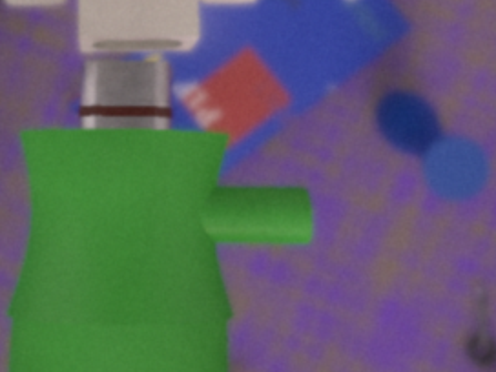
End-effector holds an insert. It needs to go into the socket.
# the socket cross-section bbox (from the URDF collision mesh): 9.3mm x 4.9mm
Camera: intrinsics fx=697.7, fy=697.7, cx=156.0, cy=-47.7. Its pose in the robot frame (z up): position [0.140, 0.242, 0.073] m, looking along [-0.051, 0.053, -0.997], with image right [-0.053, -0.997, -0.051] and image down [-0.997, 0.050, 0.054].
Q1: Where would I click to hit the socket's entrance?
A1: (137, 44)

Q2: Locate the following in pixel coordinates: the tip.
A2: (126, 63)

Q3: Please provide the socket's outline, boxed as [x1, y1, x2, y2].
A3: [92, 39, 182, 49]

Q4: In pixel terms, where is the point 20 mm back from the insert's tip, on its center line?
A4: (120, 291)

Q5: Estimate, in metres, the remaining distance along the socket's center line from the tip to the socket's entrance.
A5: 0.0025 m

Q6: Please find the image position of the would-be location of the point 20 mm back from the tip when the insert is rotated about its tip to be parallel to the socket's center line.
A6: (130, 291)

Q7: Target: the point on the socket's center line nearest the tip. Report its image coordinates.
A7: (138, 69)

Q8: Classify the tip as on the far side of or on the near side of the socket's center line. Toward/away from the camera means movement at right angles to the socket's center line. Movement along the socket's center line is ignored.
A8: Near side

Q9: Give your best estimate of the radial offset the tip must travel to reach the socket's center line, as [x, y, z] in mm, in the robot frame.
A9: [-1.3, -0.8, -3.3]

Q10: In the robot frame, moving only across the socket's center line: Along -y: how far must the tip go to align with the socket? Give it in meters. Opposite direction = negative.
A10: 0.0008

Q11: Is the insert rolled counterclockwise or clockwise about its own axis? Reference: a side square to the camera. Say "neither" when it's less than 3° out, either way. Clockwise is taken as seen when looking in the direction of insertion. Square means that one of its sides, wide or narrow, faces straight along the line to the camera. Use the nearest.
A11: neither

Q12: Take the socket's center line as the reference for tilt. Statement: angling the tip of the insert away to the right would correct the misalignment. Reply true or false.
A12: false

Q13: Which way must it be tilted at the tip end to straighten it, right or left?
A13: left

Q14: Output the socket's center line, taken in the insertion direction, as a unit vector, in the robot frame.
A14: [0.93, 0.00, -0.37]

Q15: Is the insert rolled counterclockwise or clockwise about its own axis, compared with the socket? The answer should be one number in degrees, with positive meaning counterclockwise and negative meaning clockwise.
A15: 3

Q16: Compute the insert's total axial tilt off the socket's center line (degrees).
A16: 2°
